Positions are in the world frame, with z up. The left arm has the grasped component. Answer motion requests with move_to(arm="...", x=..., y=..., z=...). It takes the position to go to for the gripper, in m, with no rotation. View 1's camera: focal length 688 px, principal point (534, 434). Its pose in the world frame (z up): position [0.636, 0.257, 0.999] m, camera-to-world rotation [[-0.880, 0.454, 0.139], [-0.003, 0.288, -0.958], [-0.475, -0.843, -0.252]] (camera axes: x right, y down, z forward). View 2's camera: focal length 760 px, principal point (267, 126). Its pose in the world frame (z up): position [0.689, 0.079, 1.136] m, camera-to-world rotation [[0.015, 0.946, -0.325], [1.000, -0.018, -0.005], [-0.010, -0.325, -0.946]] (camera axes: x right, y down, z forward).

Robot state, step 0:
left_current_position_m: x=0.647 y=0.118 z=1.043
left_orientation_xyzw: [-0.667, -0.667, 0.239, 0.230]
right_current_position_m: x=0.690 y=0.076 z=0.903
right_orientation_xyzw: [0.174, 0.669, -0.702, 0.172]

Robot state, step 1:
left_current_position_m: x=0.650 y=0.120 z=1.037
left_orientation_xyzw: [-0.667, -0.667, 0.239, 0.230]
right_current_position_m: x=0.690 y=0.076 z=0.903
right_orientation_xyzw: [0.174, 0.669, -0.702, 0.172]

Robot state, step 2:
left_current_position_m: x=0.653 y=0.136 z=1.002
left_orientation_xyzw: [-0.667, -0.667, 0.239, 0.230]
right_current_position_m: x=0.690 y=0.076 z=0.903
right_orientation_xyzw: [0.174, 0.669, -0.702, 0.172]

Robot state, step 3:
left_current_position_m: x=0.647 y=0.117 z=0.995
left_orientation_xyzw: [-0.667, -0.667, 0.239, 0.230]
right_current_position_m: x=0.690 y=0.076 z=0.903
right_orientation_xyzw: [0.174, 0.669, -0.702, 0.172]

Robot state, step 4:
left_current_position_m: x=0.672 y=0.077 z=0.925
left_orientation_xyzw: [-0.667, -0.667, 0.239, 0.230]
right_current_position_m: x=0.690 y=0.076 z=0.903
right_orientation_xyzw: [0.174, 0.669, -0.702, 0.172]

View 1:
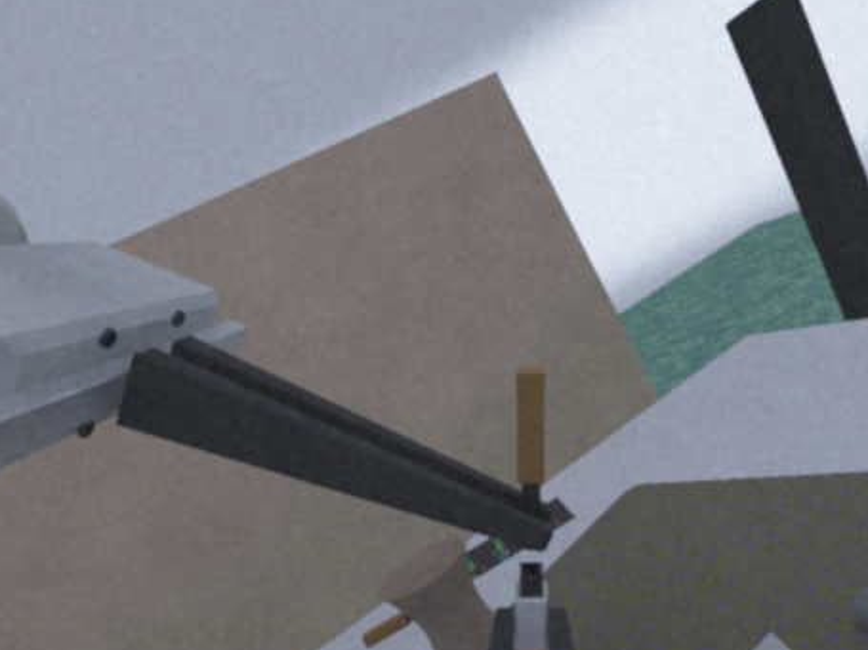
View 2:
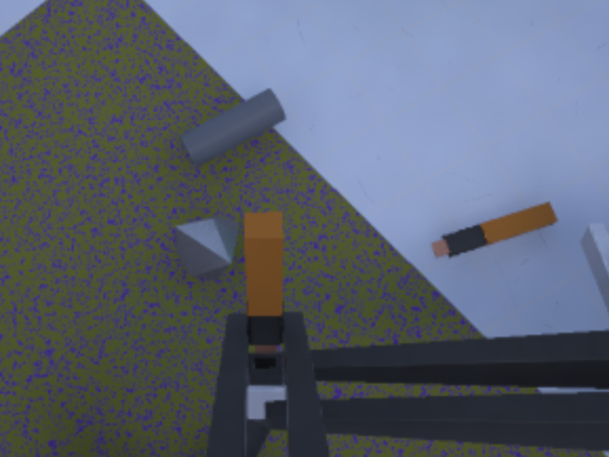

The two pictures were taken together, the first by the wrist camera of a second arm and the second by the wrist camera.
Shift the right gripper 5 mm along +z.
move_to(arm="right", x=0.690, y=0.076, z=0.908)
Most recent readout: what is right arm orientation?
[0.174, 0.669, -0.702, 0.172]
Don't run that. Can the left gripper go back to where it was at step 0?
move_to(arm="left", x=0.647, y=0.118, z=1.043)
